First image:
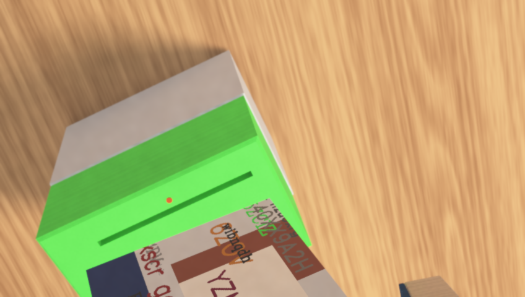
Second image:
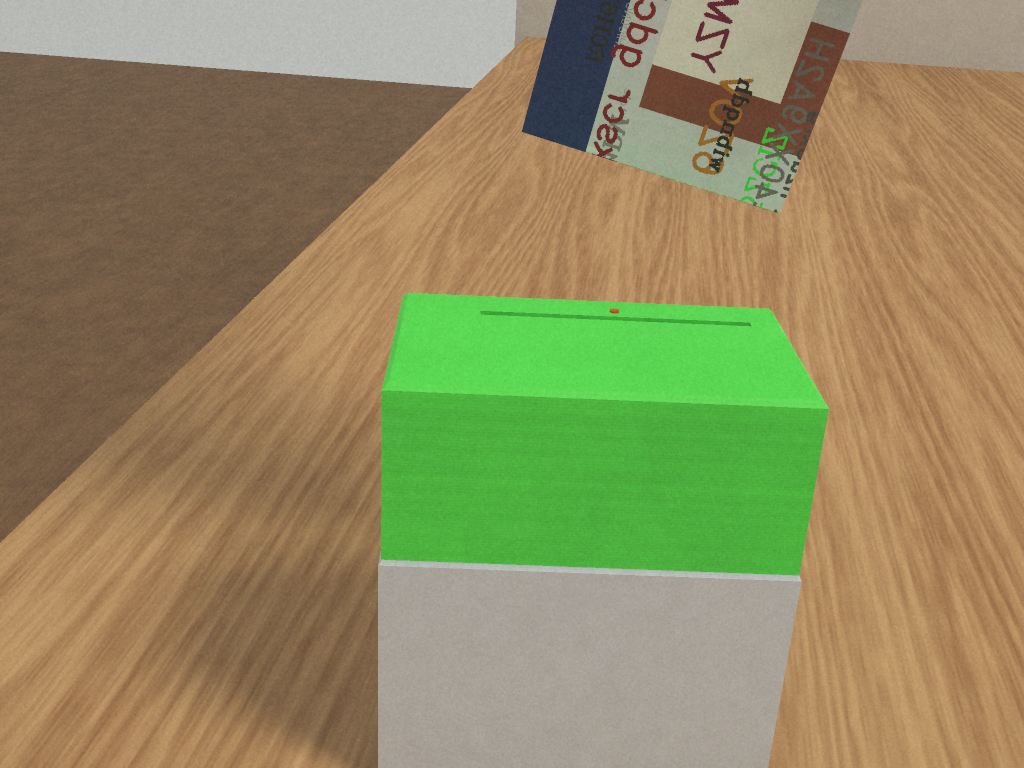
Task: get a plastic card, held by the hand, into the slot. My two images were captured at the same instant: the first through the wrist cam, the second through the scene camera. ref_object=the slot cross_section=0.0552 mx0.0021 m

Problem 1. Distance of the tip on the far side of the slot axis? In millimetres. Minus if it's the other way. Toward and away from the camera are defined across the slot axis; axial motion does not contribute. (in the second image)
+8.5
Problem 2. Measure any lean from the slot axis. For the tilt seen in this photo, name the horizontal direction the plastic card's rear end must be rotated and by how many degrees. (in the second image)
Left, 12°
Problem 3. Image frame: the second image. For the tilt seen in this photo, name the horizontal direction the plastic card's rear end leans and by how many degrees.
Right, 12°
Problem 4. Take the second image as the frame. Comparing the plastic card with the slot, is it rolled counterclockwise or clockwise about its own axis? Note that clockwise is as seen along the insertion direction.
Clockwise
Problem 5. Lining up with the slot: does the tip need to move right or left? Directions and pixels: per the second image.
Left
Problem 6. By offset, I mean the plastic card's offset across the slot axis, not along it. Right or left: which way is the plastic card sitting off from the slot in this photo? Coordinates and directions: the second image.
right
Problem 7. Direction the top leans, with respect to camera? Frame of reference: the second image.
Toward the camera.
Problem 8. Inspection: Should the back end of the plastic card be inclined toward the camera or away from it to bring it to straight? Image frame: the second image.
The back end should be inclined 3° away from the camera.
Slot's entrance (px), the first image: (174, 208)
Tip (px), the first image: (181, 233)
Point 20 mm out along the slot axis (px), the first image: (176, 244)
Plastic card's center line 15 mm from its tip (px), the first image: (195, 263)
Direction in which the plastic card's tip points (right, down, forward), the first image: [-0.36, -0.41, 0.84]
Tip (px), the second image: (649, 172)
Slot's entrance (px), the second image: (616, 318)
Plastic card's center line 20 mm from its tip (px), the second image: (681, 75)
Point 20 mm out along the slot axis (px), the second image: (624, 223)
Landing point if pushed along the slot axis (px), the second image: (636, 305)
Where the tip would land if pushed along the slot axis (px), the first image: (177, 183)
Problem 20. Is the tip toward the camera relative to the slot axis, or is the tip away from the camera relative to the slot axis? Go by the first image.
Toward
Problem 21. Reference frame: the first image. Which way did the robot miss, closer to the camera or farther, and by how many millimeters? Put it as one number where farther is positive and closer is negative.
-9.2 mm
